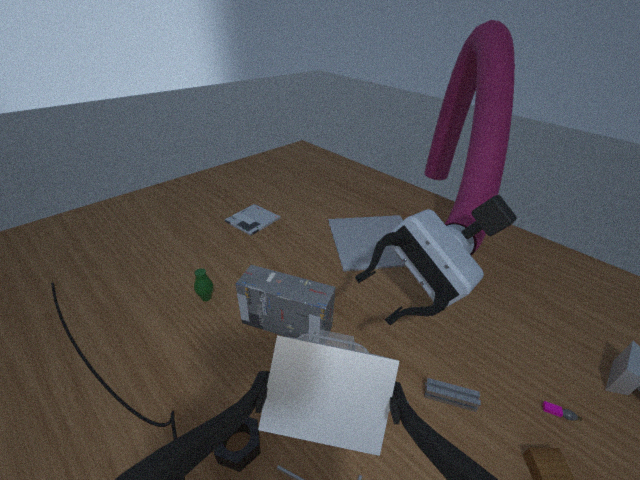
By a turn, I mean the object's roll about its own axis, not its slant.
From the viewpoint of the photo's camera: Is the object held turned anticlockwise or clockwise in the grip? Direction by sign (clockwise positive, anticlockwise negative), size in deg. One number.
7

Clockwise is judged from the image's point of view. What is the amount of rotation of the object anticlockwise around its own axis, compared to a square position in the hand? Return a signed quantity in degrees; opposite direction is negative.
-7

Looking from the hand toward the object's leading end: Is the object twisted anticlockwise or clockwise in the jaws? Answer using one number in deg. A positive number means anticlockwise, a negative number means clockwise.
-7
